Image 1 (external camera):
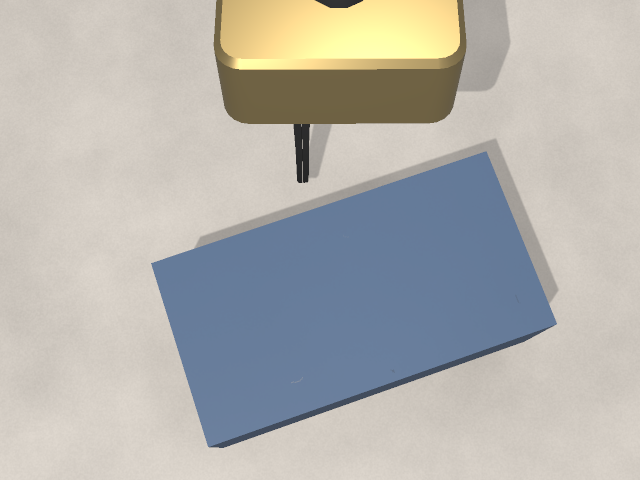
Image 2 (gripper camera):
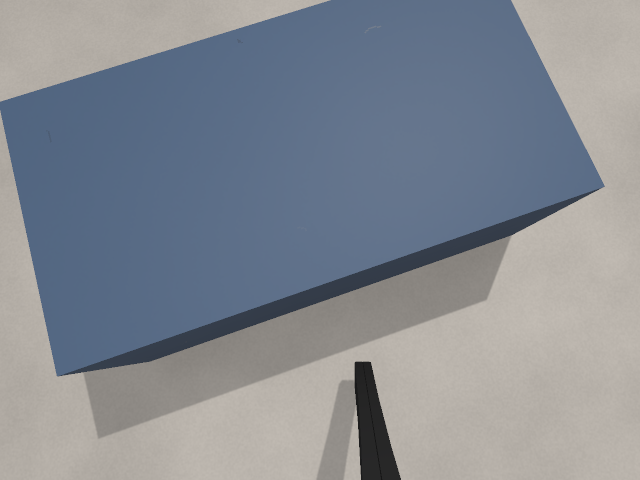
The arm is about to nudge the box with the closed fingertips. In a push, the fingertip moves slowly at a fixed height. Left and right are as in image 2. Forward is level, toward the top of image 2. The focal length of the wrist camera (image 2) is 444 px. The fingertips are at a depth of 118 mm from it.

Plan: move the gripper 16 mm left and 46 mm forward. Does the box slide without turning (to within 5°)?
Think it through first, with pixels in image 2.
The push goes from [362, 370] to [303, 202].
In image 2, it goes mostly up.
The center of mass is at [299, 180]. Projected to the push's height, it's at [301, 192].
The push's line passes through the center of mass.
Pushing up, through the center of mass, slides it with almost no turn.
Answer: Yes

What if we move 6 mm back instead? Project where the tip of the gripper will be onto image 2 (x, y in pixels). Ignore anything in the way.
[362, 393]
